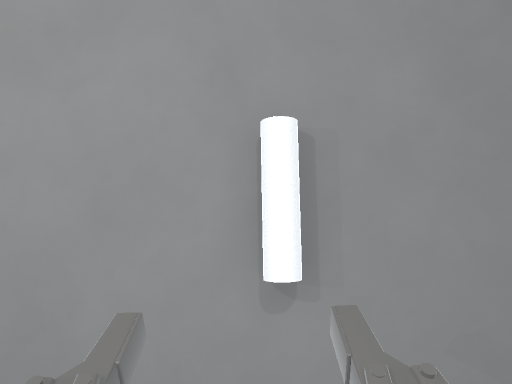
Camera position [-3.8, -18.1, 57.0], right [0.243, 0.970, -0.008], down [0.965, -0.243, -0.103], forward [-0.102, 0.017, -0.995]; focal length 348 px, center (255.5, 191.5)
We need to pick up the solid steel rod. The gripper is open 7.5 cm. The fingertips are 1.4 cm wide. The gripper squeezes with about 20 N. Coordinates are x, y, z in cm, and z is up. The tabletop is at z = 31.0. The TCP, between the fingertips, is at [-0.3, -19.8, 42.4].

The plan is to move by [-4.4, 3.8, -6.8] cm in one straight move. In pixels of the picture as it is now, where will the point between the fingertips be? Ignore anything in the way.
[286, 205]

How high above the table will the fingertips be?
4.6 cm

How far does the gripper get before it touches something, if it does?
All the way
